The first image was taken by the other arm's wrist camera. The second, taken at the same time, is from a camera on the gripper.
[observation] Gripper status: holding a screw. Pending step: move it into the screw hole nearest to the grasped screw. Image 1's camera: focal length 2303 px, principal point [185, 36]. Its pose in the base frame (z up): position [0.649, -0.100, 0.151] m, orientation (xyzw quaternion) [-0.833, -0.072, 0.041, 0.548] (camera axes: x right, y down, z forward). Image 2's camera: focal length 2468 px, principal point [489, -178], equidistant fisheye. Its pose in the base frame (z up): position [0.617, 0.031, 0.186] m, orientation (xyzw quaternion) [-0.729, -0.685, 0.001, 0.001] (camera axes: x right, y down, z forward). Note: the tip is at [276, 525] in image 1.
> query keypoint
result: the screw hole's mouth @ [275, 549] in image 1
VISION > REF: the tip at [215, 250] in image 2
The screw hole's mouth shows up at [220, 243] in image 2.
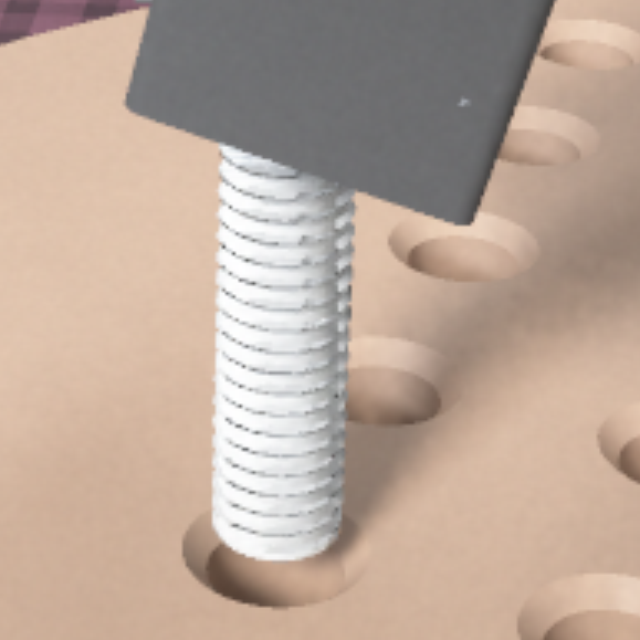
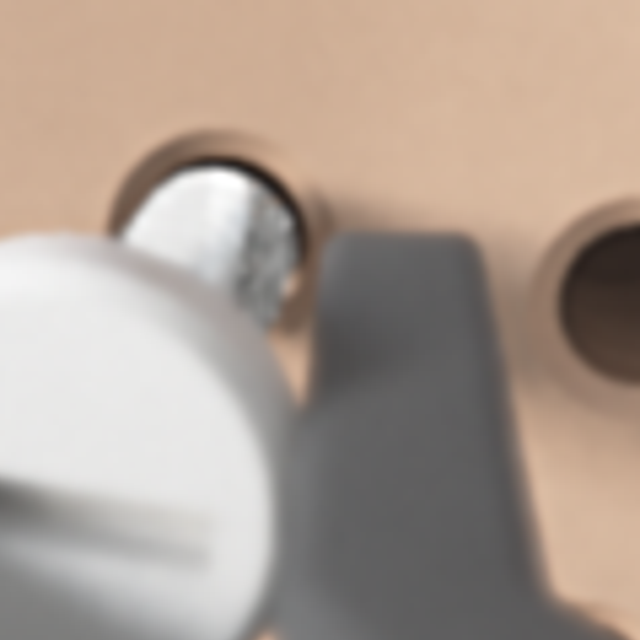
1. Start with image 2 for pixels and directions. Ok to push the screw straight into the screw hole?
Yes. It's lined up and straight, so guide it straight in.
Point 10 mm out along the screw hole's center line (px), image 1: [280, 409]
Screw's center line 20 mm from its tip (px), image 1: [285, 235]
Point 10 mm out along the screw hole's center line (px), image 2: [196, 280]
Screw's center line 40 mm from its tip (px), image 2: [82, 453]
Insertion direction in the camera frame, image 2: [0.00, 0.00, 1.00]
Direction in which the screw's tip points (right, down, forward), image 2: [0.00, 0.00, 1.00]
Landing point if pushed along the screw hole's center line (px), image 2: [219, 244]
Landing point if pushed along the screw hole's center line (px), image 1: [276, 549]

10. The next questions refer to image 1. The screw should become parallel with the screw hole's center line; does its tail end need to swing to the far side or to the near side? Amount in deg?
0 deg
